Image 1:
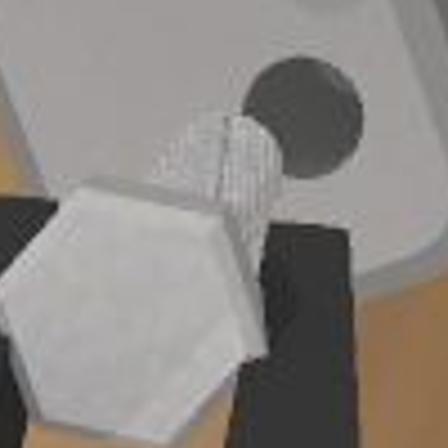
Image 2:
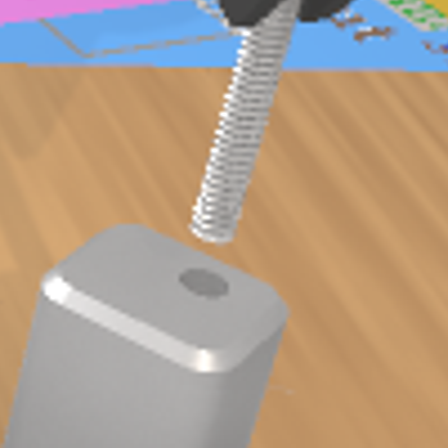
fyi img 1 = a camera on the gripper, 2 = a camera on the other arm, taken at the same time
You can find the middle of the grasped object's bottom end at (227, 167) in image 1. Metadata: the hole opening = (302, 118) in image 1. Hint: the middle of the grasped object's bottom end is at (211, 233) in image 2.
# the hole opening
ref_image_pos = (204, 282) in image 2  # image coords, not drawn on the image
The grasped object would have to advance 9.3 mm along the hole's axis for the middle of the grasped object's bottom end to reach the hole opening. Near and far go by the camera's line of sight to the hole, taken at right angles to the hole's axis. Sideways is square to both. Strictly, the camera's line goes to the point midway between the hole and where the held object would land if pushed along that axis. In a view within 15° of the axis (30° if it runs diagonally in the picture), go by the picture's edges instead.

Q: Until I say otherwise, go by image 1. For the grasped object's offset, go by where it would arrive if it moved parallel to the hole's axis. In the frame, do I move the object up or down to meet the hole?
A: up
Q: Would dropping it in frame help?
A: No
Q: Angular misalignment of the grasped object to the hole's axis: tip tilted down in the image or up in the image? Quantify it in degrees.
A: 3° down
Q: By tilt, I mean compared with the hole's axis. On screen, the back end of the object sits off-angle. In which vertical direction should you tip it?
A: Down
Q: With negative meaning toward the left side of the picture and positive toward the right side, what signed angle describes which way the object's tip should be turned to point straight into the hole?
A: +4°
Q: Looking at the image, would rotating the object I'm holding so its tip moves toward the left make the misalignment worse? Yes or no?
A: Yes
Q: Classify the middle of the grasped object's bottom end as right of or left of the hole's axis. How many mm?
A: 2.6 mm left
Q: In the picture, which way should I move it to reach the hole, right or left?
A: right
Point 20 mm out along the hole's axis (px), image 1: (243, 192)
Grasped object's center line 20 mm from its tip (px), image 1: (187, 229)
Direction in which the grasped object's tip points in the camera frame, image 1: [0.08, -0.26, 0.96]
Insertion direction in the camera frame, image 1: [0.16, -0.31, 0.94]
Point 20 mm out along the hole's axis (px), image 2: (239, 156)
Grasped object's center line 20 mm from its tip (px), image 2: (250, 97)
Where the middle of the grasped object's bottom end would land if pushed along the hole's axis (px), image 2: (195, 291)
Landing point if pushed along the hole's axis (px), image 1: (255, 135)
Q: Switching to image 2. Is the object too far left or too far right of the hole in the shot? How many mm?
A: Left, 0.9 mm
